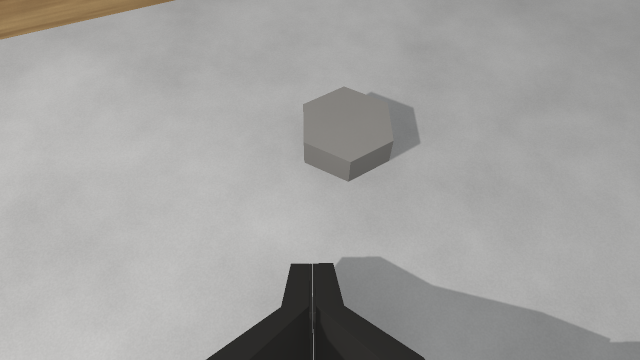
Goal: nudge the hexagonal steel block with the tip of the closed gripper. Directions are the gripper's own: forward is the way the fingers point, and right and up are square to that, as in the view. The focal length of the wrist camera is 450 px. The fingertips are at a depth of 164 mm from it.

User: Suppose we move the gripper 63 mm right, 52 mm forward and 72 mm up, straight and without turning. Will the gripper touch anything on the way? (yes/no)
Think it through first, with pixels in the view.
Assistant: Path of the gripper's tip: (312, 291) to (456, 73)
Height above the table: 10 mm to 37 mm
Nothing is in the way.
Answer: no

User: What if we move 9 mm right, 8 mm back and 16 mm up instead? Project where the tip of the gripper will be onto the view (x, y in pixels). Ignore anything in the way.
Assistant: (339, 261)
